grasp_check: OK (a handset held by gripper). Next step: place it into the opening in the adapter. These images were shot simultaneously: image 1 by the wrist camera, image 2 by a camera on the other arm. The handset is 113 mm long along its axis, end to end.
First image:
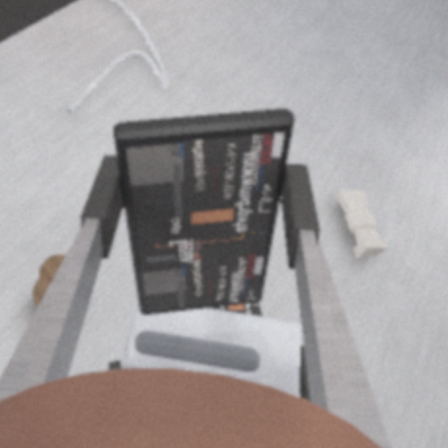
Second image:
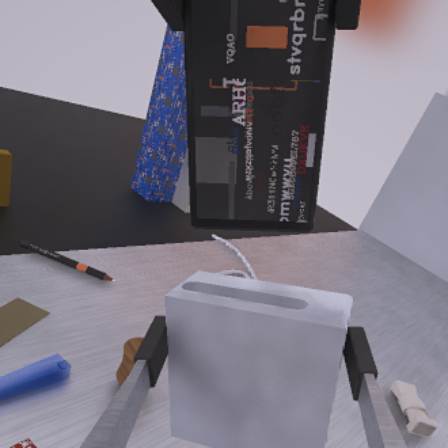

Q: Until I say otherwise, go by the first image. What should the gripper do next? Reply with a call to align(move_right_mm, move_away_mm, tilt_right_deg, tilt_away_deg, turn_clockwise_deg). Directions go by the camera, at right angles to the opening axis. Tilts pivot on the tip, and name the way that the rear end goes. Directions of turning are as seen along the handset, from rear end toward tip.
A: align(-0.7, -9.3, 1, 1, 16)

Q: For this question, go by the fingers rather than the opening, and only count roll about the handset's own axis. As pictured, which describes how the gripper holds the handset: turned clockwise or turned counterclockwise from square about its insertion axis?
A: It's held turned counterclockwise from square.

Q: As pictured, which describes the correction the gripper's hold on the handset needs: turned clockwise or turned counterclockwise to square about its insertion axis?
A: It needs to be turned clockwise.
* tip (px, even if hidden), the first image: (201, 303)
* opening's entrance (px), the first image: (197, 350)
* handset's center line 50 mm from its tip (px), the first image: (202, 239)
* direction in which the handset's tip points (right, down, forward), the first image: [0.00, 0.67, 0.74]
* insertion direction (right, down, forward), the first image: [-0.02, 0.68, 0.73]
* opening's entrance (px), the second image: (242, 294)
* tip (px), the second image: (251, 229)
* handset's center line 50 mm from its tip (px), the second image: (256, 99)
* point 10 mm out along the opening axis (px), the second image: (243, 273)
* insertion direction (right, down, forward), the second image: [-0.05, 0.89, 0.45]
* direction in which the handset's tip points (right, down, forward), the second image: [-0.03, 0.88, 0.47]
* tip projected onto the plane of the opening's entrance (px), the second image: (248, 287)
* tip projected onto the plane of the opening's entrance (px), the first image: (199, 332)

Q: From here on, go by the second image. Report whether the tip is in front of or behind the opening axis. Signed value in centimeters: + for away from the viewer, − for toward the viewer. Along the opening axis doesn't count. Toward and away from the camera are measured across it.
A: +0.9

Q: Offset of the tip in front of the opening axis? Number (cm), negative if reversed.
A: -0.9
